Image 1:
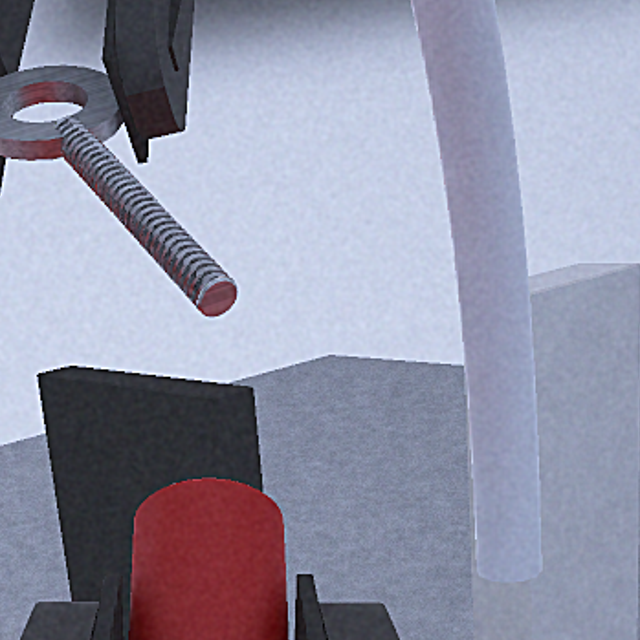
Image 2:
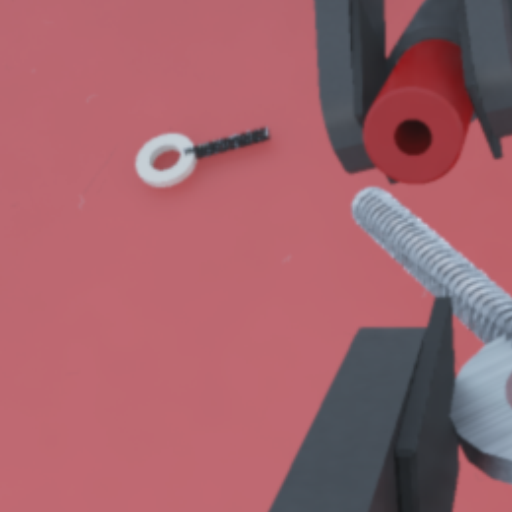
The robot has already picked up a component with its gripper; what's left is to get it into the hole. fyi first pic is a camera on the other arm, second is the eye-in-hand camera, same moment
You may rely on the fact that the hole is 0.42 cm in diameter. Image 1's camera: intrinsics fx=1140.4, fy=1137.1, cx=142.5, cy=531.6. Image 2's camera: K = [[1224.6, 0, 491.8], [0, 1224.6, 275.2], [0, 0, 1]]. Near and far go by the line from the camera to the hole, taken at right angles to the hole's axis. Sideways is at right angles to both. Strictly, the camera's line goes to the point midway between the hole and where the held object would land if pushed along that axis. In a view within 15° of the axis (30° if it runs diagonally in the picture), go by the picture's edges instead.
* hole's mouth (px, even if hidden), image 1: [208, 521]
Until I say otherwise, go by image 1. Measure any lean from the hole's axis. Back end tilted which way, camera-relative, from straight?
Away from the camera.
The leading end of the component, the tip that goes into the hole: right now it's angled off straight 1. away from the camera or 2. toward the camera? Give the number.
2
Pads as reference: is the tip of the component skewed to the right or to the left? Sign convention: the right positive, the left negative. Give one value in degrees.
+29
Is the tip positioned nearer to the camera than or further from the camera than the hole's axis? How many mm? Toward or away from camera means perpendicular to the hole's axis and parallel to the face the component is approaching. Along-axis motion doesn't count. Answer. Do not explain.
nearer, 0.5 mm
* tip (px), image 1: [219, 298]
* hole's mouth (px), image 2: [413, 137]
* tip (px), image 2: [370, 206]
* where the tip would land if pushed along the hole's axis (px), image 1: [220, 517]
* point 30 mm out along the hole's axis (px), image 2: [370, 235]
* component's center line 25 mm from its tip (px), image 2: [483, 307]
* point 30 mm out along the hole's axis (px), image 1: [208, 251]
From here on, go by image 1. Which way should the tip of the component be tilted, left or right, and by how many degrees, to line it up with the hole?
Left, 28 degrees
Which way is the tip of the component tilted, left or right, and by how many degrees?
Right, 28 degrees
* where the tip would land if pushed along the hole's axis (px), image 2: [403, 135]
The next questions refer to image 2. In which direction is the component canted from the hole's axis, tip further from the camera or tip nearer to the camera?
further
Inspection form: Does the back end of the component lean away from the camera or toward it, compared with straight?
The back end leans 13° toward the camera.
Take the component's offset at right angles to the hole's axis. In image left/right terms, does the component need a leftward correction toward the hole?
No
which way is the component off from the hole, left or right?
left
